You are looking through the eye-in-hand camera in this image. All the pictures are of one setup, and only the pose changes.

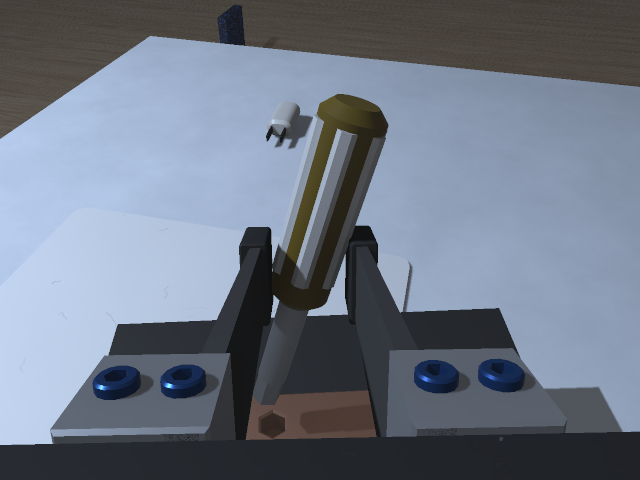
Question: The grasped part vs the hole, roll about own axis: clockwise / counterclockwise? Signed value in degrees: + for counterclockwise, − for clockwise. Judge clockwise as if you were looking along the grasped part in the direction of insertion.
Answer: -22

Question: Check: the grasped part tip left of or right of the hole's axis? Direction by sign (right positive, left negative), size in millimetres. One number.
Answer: -1

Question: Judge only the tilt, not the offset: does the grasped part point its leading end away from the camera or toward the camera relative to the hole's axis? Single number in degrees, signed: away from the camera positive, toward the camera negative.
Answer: -8

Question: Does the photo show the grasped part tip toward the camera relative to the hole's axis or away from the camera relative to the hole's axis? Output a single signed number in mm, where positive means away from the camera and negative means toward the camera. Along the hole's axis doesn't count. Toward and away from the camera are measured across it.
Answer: 2

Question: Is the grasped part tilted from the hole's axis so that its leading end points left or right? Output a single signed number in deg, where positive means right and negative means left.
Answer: -17

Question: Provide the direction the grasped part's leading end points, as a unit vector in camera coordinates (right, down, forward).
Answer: [-0.27, 0.84, 0.48]

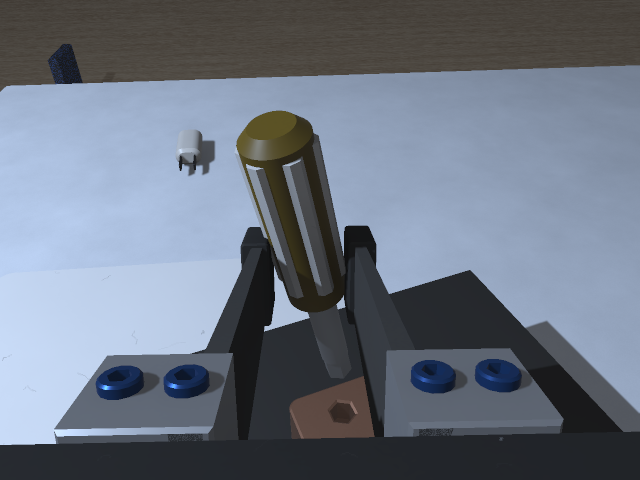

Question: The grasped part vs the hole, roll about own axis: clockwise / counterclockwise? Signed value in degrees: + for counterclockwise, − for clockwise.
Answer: -2

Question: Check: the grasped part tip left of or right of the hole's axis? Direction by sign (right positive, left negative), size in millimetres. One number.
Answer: -2

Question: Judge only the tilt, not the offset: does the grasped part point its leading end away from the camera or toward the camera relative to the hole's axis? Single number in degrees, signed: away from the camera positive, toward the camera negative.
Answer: 7

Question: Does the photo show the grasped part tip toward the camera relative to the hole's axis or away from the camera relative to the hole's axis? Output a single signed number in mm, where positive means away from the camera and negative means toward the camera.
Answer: 4

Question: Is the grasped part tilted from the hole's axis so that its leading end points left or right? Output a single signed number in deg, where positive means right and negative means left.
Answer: 9

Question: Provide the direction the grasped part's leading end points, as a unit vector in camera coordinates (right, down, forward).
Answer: [0.17, 0.70, 0.70]

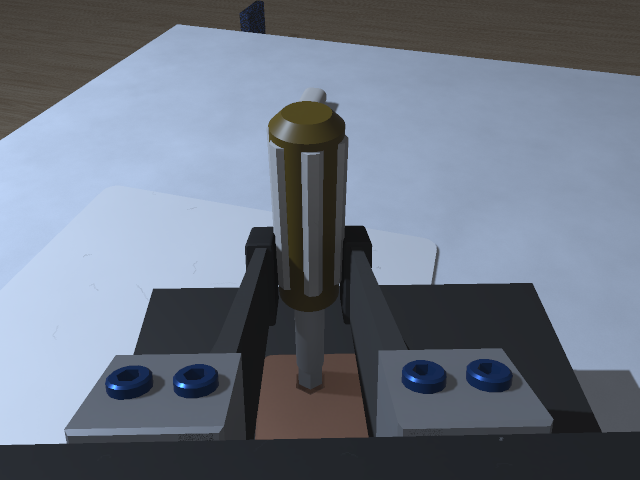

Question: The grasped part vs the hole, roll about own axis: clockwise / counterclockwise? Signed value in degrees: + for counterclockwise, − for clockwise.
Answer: 0

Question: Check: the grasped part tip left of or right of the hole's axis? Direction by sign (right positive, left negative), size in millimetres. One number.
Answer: 0

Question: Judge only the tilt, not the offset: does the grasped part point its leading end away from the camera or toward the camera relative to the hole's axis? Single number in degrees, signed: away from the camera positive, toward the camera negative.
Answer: 0

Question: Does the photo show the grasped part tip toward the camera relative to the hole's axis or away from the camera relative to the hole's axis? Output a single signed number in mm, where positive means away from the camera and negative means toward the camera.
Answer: 0

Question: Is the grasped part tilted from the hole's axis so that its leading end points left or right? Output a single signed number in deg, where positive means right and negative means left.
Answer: 0

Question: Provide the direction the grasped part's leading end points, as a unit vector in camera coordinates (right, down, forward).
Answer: [0.00, 0.76, 0.65]

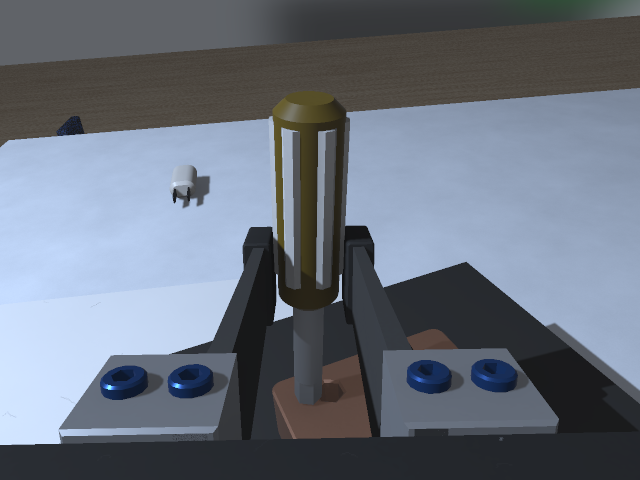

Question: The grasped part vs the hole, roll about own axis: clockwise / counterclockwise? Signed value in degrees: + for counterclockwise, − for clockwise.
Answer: 0

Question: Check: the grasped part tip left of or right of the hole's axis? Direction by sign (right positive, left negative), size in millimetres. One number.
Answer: -7

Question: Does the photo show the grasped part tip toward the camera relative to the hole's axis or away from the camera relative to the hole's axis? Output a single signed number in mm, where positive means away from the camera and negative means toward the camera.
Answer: -2

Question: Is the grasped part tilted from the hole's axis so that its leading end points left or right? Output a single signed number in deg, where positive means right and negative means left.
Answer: -4

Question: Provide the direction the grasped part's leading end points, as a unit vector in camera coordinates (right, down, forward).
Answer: [-0.01, 0.85, 0.53]
